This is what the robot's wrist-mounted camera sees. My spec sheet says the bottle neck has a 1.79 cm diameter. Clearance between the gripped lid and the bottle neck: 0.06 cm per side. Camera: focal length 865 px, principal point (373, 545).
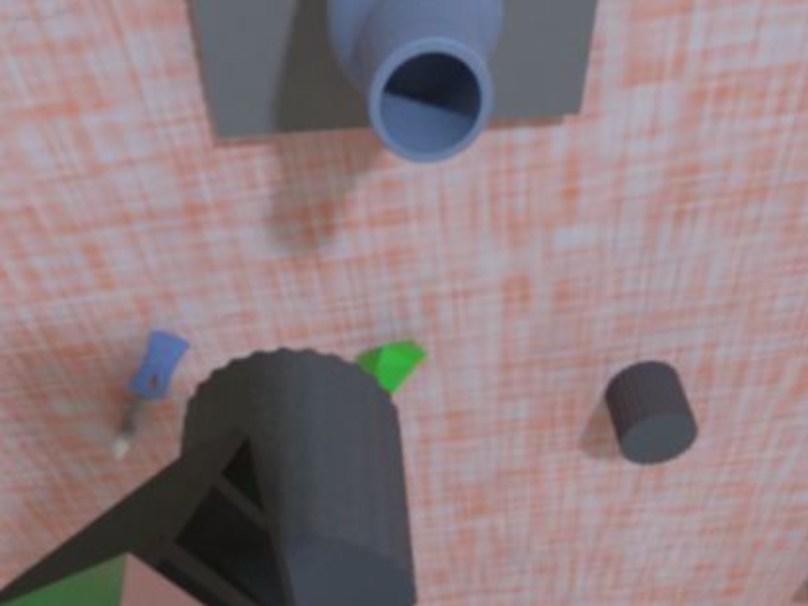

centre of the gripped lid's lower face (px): (293, 430)
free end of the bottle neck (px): (430, 105)
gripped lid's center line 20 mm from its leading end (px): (292, 578)
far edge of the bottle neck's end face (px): (431, 164)
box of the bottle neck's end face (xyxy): [368, 39, 492, 164]
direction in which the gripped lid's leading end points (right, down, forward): [-0.05, -0.81, 0.59]
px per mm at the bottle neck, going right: 7.0
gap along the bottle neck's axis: 55.1 mm
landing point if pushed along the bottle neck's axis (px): (293, 159)
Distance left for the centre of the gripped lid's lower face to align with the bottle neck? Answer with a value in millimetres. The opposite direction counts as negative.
-20.5
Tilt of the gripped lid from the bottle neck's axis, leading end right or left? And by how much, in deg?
0 degrees
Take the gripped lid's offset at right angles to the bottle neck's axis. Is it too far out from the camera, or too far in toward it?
Too far out from the camera, 6.2 mm.
